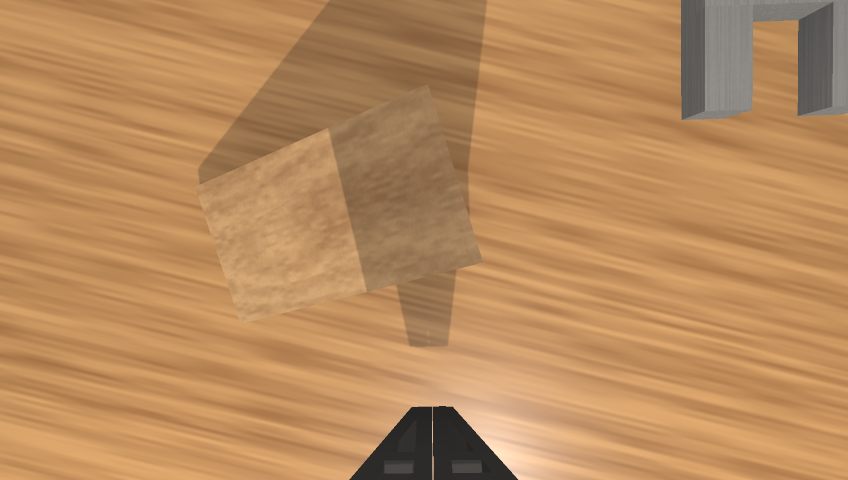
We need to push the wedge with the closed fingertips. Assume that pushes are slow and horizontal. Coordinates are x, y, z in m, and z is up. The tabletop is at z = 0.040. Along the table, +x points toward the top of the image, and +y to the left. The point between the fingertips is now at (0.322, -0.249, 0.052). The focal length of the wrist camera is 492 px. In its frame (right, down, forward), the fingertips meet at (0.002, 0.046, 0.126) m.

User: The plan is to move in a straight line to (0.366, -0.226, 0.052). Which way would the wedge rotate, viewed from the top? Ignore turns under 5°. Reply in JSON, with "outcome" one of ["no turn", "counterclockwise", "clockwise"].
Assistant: {"outcome": "clockwise"}
